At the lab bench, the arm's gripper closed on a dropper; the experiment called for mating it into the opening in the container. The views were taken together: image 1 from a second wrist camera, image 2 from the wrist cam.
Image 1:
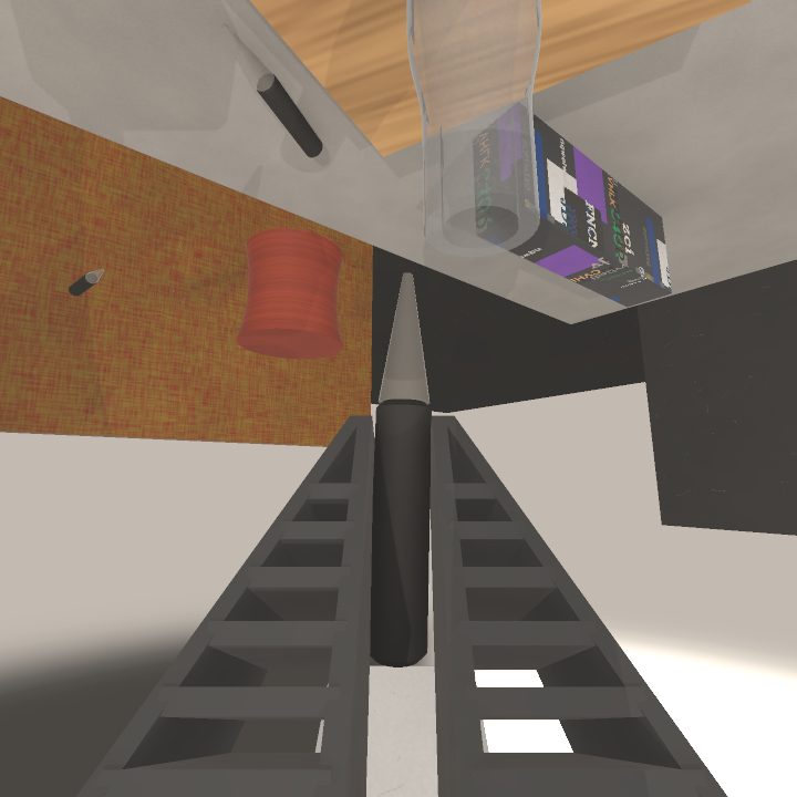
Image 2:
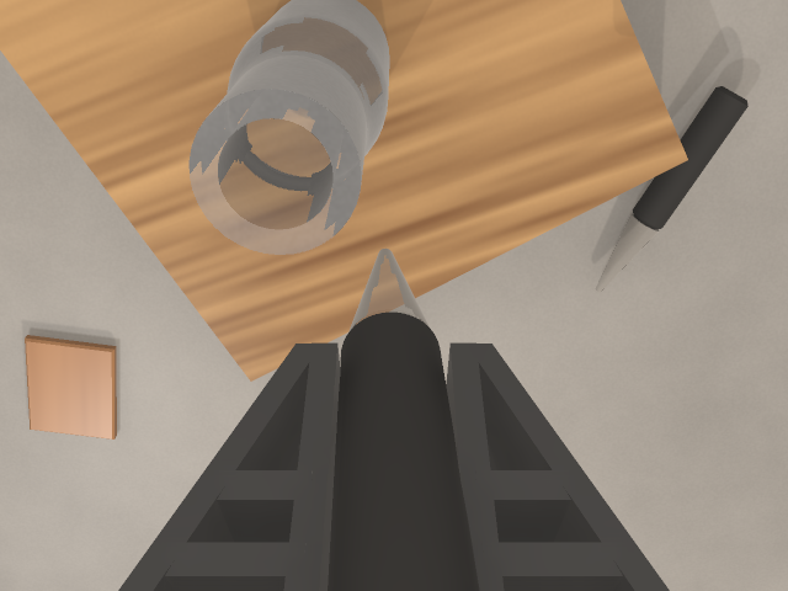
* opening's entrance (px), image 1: (480, 229)
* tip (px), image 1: (407, 274)
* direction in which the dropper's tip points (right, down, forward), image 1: [0.03, -0.98, 0.19]
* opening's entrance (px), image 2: (275, 175)
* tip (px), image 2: (385, 255)
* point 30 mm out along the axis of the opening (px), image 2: (229, 283)
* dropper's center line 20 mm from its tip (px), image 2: (390, 345)
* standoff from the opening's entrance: 11 mm
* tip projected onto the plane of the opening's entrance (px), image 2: (386, 218)
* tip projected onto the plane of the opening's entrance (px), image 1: (407, 211)
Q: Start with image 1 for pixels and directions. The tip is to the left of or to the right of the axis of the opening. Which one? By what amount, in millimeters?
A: 12 mm left
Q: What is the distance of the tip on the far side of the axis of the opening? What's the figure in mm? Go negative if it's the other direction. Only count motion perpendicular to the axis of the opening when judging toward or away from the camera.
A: -7
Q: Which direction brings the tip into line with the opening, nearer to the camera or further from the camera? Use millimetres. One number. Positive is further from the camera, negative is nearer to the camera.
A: +7
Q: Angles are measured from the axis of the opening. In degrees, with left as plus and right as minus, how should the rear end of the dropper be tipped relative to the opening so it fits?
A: -2°
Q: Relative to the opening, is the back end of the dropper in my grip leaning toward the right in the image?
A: No
